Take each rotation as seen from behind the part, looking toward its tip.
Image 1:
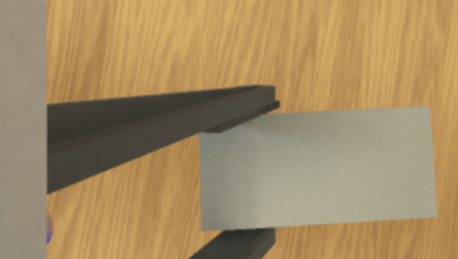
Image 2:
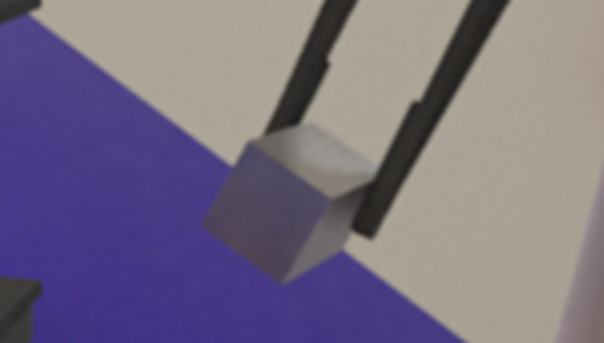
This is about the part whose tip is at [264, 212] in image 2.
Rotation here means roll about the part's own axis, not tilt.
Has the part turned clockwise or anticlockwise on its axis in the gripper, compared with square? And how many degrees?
8° anticlockwise
